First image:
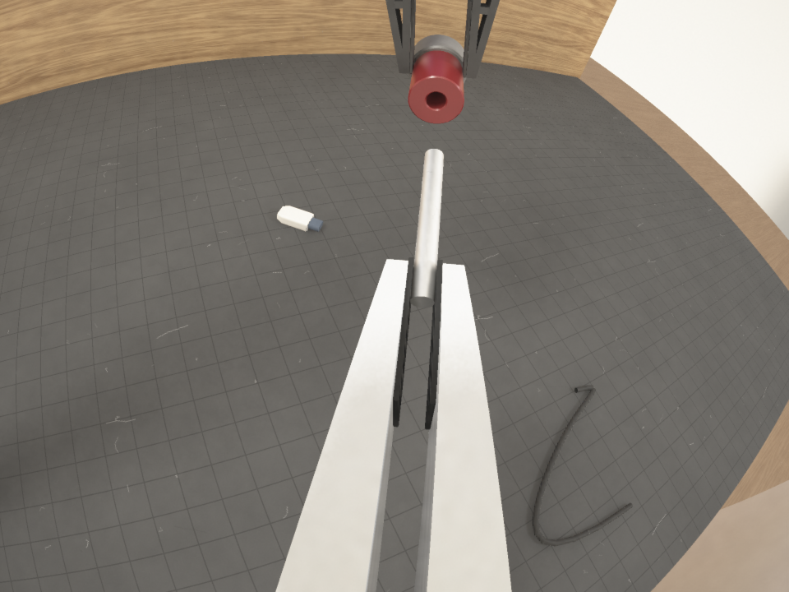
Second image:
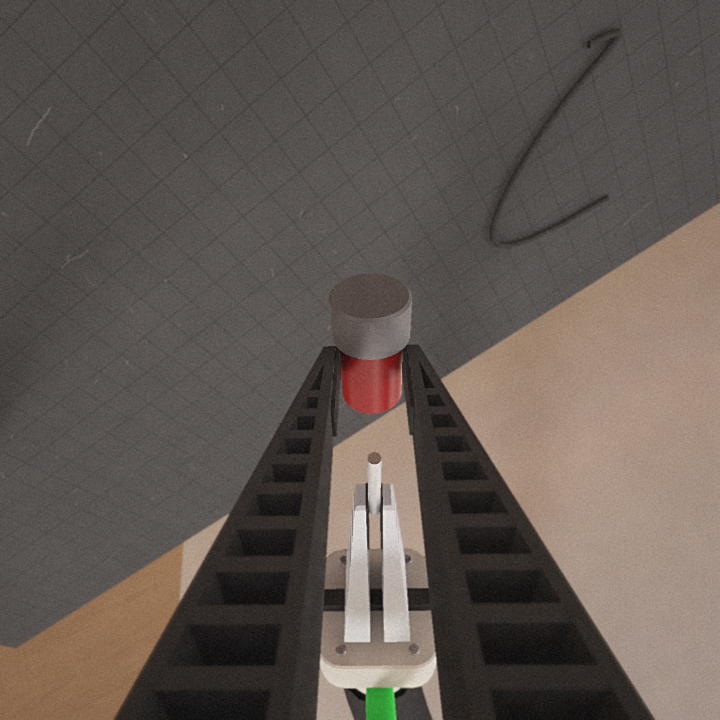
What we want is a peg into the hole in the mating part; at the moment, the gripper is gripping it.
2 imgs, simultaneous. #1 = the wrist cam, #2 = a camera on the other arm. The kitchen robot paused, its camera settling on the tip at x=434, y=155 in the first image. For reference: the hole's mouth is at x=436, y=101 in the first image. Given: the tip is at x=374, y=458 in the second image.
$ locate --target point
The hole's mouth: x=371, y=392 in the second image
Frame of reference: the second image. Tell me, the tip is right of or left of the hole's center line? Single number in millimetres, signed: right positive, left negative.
+0.5
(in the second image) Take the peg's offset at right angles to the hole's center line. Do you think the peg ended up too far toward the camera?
Yes
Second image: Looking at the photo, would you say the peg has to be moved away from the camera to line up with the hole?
Yes
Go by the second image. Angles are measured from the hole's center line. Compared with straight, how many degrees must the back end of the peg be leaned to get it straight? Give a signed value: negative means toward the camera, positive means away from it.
-6°
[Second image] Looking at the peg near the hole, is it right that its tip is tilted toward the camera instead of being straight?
Yes
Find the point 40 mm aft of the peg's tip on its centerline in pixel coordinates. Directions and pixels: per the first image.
x=422, y=301
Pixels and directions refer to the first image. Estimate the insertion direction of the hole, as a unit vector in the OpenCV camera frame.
[0.10, -0.81, 0.57]
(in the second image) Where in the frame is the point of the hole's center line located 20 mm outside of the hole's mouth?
x=372, y=436
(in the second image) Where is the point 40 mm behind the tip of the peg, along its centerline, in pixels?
x=374, y=509
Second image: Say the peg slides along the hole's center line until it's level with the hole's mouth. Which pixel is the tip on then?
x=373, y=395
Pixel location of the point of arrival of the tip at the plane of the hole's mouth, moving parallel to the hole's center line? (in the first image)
x=437, y=97
